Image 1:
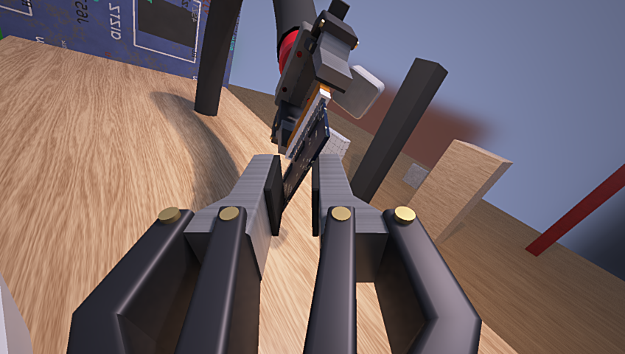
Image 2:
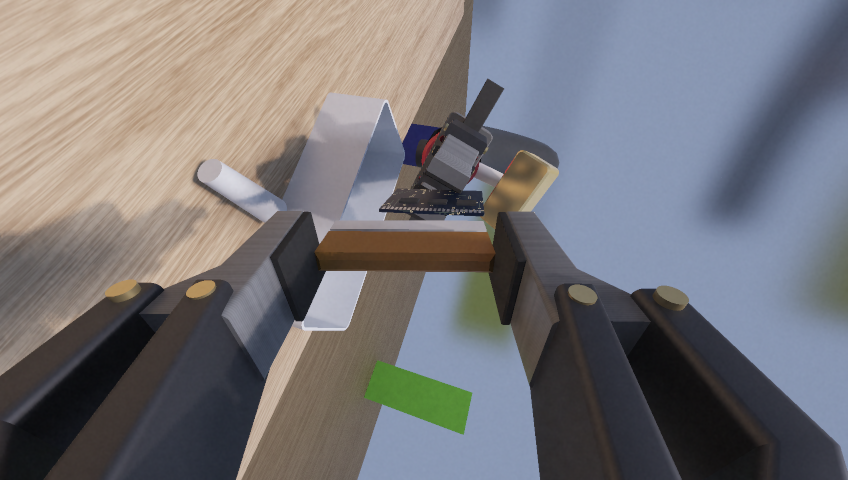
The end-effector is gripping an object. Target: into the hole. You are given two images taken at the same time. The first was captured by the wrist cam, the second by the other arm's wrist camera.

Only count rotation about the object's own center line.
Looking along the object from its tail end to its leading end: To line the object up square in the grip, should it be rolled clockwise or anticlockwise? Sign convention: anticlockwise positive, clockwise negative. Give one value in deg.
29

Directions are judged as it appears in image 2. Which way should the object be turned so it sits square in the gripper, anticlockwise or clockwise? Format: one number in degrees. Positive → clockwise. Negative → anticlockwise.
29

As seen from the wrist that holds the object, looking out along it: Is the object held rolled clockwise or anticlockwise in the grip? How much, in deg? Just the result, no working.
29° clockwise
